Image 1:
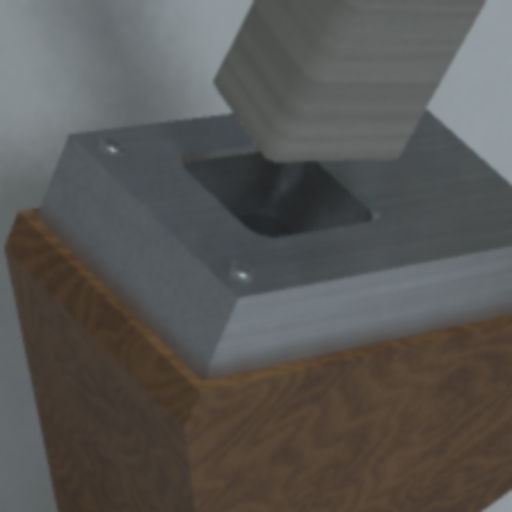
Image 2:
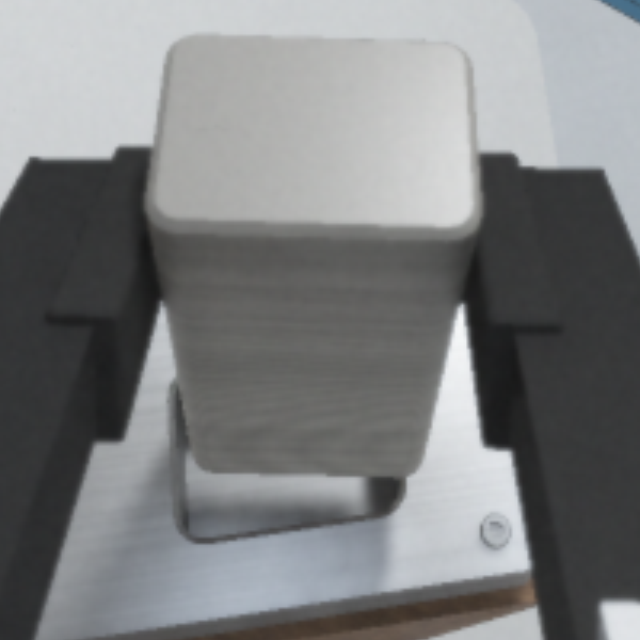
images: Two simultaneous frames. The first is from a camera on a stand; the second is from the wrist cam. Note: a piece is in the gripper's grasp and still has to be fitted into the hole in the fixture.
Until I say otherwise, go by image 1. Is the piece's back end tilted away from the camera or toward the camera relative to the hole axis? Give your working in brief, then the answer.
Tip at (305, 121)
20 mm back along its center line: (352, 34)
If it were straight, that would be at (347, 26)
The difference has a component of 3.9 px toward the camera
At about 2.45 px/mm, that's 3.9 / 2.45 = 1.6 mm
Its back end leans asin(1.6 / 20) = 5° that way, so its tip points away from the camera
So: toward

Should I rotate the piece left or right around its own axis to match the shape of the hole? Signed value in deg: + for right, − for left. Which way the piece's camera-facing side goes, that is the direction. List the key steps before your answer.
Across its tip, its midline runs from (277, 82) to (333, 160)
Matched to the hole, that would run from (271, 83) to (340, 160)
So it's rolled about 9° left
So: 9

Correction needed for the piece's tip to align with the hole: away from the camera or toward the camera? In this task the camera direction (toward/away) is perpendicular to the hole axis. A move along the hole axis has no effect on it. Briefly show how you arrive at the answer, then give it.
Image 1: tip at (305, 121), hole at (281, 187)
Image 2: tip at (310, 393), hole at (285, 439)
Let g be the gap along the axis, d the offset away from image 1's camera, and s the offset to the right in image 1
s ≈ -0.9 mm
In image 1 it looks 12.4 mm out along the axis: 0.88 g + 0.47 d = 12.4
In image 2 it looks 4.1 mm across the axis (right is positive): -0.81 d - 0.59 s = 4.1
Solving: g = 16.4 mm, d = -4.4 mm
So: away
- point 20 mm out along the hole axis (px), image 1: (321, 96)
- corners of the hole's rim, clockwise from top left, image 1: (178, 158), (301, 141), (382, 215), (260, 236)
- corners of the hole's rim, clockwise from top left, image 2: (172, 374), (380, 346), (403, 507), (181, 540)
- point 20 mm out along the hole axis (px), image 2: (281, 404)
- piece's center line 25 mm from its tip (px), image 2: (312, 319)
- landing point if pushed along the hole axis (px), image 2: (310, 422)
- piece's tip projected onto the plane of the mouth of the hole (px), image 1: (272, 196)
